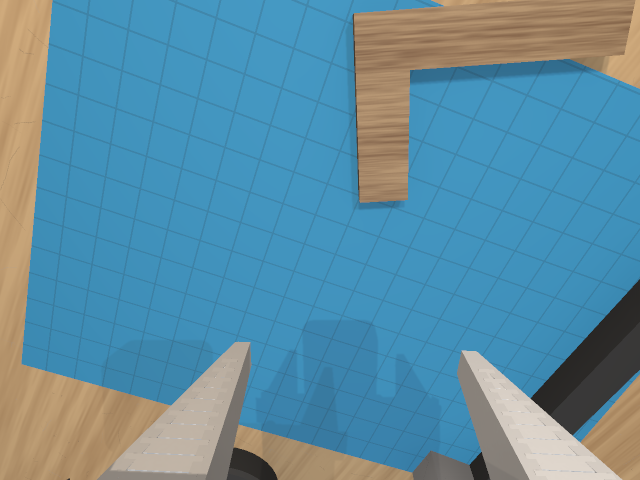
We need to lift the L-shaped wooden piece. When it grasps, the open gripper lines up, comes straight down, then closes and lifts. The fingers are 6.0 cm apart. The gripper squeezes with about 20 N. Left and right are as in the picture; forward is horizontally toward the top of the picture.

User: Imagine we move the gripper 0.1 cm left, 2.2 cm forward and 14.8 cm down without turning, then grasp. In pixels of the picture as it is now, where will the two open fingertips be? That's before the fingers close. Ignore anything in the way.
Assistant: (290, 157) and (393, 160)

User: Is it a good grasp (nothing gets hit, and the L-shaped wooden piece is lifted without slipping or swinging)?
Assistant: No.
